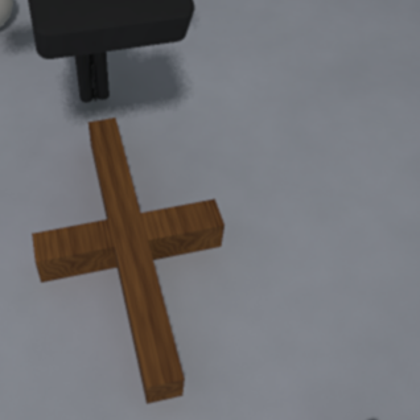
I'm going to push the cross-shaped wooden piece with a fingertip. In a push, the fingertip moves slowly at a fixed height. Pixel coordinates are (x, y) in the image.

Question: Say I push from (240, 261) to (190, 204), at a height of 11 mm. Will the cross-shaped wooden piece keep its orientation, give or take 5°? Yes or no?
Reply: No
